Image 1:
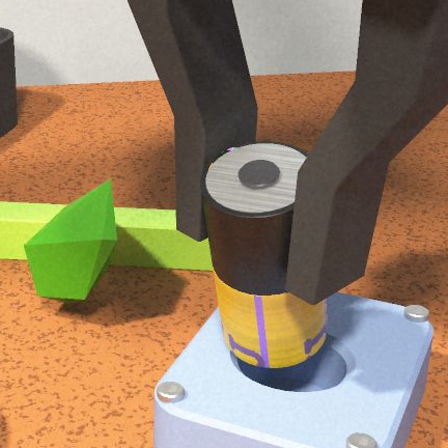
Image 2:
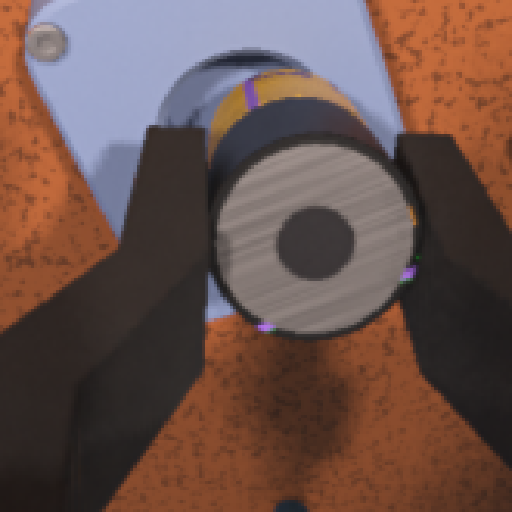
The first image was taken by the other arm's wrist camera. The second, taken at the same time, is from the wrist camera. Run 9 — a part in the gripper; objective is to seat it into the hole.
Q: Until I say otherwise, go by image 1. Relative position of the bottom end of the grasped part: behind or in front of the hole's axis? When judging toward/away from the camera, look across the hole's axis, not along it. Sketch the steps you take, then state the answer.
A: Image 1: leading end at (274, 328), hole at (292, 356)
Image 2: leading end at (285, 146), hole at (245, 130)
Let g be the gap along the axis, d the offset away from image 1's camera, and s the offset to the right in image 1
s ≈ -4.8 mm
In image 1 it looks 6.4 mm out along the axis: 0.85 g + 0.53 d + 0.01 s = 6.4
In image 2 it looks 4.1 mm out along the axis: 0.52 g + 0.79 d + 0.33 s = 4.1
Solving: g = 5.3 mm, d = 3.7 mm
Answer: behind
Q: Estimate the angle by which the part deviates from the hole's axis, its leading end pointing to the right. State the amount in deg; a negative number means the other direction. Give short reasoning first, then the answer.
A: Leading end at (274, 328)
50 mm back along its center line: (259, 176)
If it were straight, that would be at (288, 141)
The difference has a component of 24.9 px to the left
At about 4.52 px/mm, that's 24.9 / 4.52 = 5.5 mm
Its tail end leans asin(5.5 / 50) = 6° that way, so its leading end points to the right
Answer: +6
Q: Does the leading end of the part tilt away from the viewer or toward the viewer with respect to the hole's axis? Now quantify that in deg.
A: 18° away
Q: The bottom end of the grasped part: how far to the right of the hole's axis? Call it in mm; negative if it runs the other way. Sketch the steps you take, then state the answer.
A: Leading end at (274, 328), hole at (292, 356)
Gap along the axis ≈ 5.4 mm
Pushed straight in, it lands at (273, 346)
Its miss has a component of 19.6 px to the left
Scale that way ≈ 4.06 px/mm
Offset = 19.6 / 4.06 = 4.8 mm
Answer: -4.8
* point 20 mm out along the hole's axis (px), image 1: (297, 285)
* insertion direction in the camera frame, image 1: [0.01, 0.91, 0.41]
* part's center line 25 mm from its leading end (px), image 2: (297, 185)
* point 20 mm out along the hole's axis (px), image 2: (261, 197)
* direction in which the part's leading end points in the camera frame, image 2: [0.02, -0.22, 0.98]
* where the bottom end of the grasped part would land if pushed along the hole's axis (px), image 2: (280, 129)
